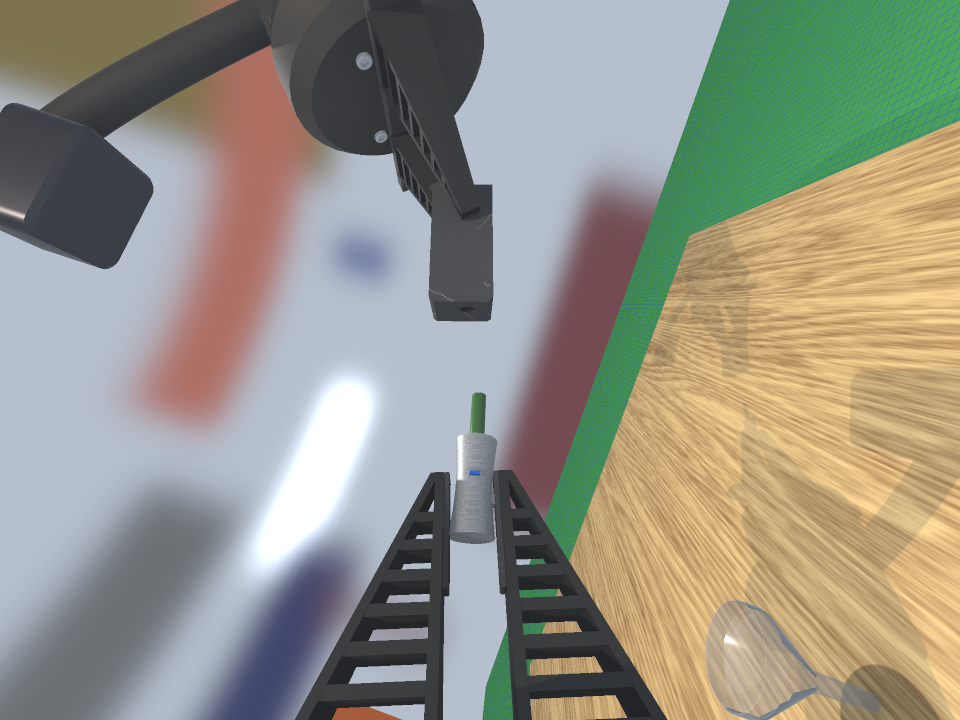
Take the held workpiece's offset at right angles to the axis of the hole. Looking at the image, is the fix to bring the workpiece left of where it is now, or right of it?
The fix is to bring it left.
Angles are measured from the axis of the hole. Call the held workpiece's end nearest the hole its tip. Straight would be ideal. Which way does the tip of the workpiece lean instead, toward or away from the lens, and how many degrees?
Away from the lens, 19.5°
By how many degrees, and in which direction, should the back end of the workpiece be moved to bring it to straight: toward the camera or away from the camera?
19.5°, away from the camera
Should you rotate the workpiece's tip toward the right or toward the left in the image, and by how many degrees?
Toward the left, 3.0°
